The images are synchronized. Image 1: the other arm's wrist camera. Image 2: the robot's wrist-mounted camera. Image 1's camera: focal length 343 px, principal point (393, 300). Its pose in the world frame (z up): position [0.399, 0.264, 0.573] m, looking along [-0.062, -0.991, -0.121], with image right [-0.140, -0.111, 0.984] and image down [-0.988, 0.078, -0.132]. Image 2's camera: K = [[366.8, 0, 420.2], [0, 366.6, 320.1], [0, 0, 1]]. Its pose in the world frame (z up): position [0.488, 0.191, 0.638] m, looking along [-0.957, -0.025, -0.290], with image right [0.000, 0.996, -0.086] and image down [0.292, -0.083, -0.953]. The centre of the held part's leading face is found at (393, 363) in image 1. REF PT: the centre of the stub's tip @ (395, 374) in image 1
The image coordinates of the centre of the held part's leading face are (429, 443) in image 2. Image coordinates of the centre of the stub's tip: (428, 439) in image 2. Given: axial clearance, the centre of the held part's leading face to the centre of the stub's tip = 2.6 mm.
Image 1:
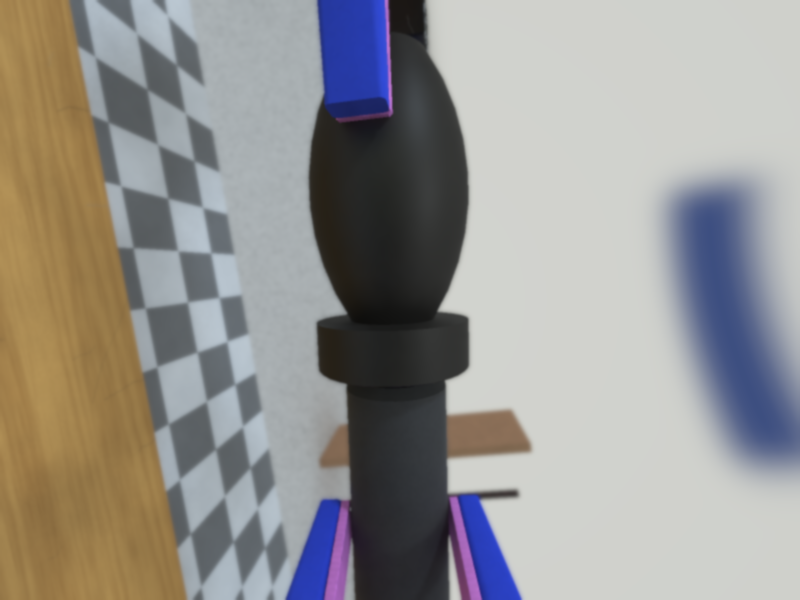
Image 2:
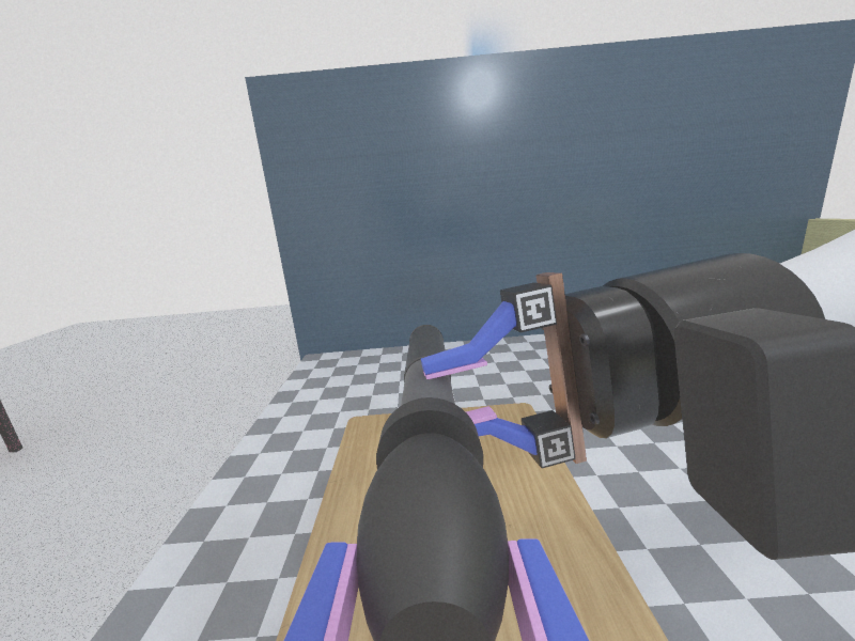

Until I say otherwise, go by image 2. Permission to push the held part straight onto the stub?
Yes. It's lined up and straight, so push it straight on.
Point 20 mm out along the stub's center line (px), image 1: (393, 287)
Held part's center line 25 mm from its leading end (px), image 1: (390, 253)
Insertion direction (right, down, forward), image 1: [0.03, 1.00, 0.08]
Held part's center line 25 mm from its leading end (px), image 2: (430, 490)
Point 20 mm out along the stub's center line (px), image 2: (429, 472)
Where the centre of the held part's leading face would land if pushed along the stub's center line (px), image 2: (429, 440)
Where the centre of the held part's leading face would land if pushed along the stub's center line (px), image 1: (394, 374)
